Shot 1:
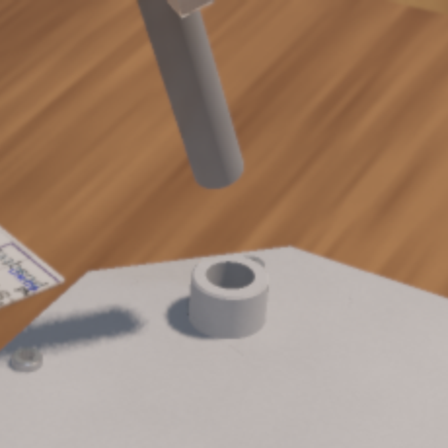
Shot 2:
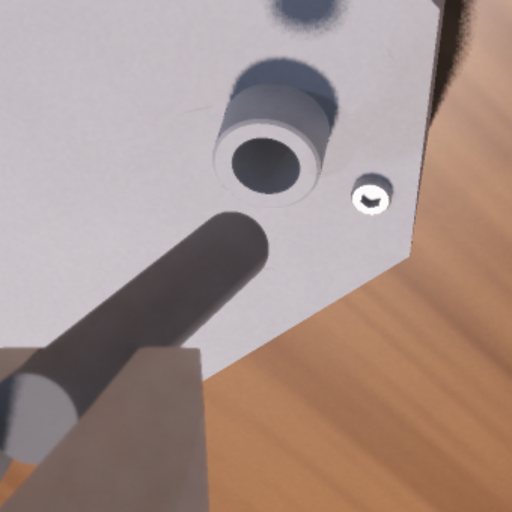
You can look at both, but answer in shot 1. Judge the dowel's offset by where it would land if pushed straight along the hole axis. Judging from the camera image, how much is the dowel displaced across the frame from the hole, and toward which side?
2.8 mm toward the left

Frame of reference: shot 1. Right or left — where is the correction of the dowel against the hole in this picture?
Right

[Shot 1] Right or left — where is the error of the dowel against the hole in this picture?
Left

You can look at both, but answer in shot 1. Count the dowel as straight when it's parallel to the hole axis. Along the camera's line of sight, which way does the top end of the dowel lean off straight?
Toward the camera

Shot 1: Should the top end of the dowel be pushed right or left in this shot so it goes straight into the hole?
Right.

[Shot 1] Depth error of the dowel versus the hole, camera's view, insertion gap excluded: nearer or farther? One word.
nearer
